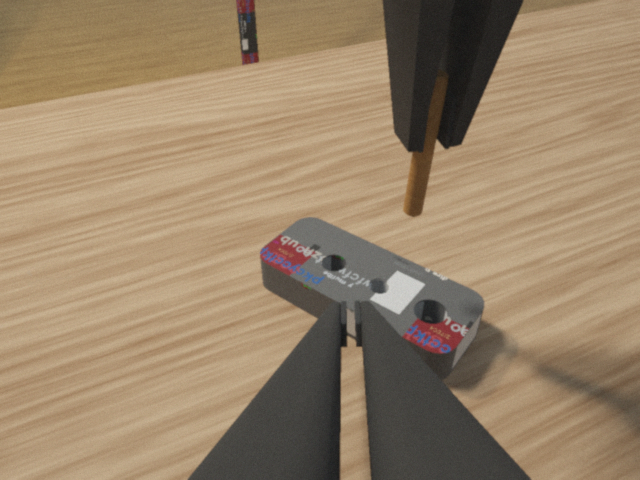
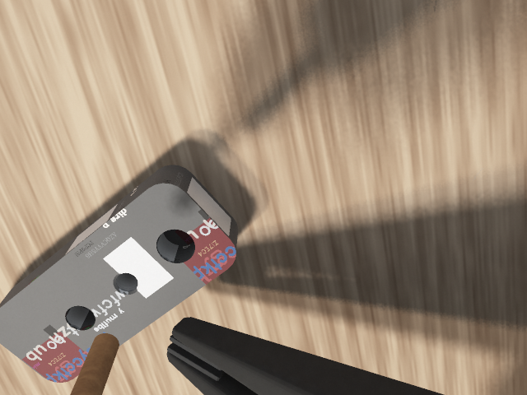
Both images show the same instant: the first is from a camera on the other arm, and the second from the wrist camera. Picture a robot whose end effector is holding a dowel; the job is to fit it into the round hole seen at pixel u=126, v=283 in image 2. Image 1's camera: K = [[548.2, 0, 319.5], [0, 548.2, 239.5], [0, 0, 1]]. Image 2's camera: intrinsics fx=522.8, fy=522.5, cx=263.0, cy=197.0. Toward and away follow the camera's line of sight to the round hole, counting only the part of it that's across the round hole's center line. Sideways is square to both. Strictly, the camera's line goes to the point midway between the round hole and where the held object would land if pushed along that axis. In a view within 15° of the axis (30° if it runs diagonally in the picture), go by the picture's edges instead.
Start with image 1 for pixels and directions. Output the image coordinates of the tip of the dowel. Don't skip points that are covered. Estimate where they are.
(412, 212)
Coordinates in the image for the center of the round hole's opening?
(379, 285)
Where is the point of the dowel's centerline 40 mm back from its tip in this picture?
(434, 87)
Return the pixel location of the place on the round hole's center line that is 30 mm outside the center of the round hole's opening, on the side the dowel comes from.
(386, 216)
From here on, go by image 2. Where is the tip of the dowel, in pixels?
(107, 342)
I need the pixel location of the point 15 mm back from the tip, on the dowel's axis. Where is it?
(88, 389)
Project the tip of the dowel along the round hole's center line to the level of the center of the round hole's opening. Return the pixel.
(139, 264)
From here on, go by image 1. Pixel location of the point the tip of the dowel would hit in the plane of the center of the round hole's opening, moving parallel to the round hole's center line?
(401, 291)
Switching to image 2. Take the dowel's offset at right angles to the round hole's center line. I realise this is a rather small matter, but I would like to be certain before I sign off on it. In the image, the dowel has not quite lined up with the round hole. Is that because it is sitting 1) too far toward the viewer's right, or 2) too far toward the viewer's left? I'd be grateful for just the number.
1
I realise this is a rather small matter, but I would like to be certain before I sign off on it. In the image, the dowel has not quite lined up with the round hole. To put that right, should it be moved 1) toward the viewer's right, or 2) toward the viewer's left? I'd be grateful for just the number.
2
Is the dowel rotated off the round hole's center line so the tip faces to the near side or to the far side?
Far side
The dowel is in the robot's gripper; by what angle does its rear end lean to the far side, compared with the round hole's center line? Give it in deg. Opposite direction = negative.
-2.3
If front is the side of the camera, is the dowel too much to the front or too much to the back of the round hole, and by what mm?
Too much to the front, 7.7 mm.
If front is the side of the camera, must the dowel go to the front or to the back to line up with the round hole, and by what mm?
To the back, 7.7 mm.
